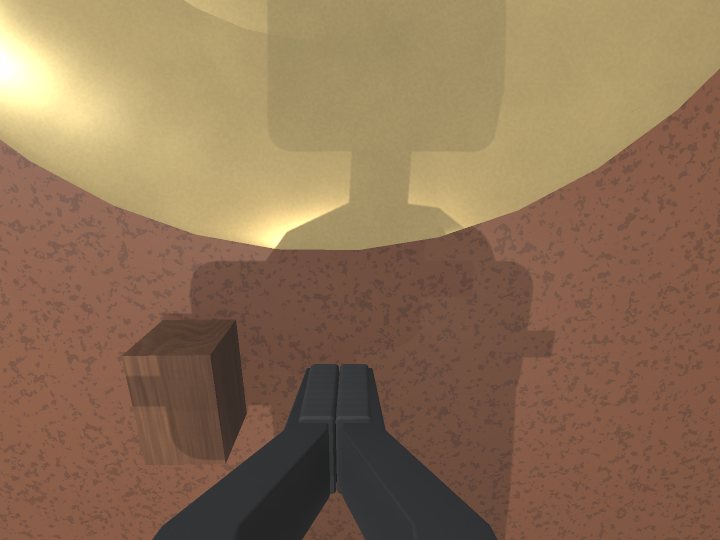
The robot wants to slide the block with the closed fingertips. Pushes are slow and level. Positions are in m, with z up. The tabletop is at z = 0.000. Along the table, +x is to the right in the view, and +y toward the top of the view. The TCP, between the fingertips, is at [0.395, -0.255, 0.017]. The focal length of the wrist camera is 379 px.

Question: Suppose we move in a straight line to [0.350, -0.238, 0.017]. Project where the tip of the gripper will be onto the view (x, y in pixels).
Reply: [178, 346]

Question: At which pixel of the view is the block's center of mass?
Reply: [192, 388]

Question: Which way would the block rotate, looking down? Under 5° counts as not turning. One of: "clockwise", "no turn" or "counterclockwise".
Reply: counterclockwise

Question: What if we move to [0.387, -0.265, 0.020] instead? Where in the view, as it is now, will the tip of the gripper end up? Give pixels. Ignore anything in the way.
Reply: [310, 433]
